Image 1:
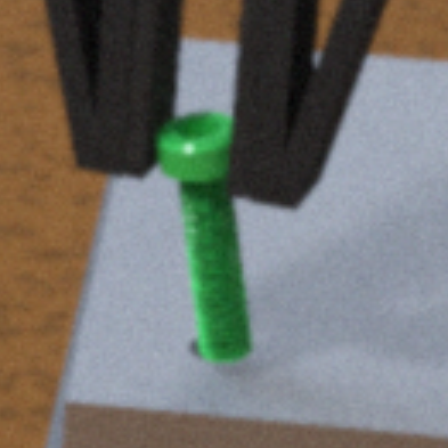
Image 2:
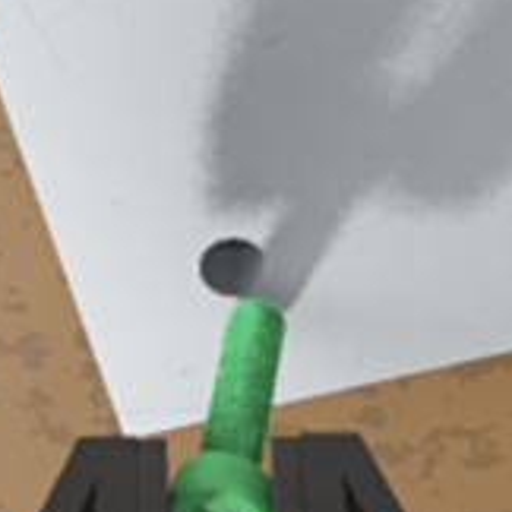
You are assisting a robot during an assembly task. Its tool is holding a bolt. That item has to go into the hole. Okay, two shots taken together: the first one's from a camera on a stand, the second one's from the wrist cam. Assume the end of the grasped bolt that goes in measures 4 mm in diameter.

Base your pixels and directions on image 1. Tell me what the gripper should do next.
Tilt the bolt's rear end 10° right and 5° farther from the camera, pivoting on its tip. Move the bolt 0.6 mm left and 3.5 mm farther from the camera. Then slide it straight in.
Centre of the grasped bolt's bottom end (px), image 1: [226, 350]
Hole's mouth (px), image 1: [219, 349]
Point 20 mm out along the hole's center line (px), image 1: [238, 101]
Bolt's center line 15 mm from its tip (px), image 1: [203, 170]
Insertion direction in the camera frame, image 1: [-0.07, 0.94, 0.32]
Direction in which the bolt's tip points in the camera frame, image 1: [0.12, 0.91, 0.39]
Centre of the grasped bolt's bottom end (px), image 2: [257, 321]
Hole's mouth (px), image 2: [233, 267]
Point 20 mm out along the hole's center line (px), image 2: [239, 448]
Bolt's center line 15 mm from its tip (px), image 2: [225, 481]
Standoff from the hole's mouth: 1.6 mm
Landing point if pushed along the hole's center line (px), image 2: [256, 308]
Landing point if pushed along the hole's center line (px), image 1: [225, 369]
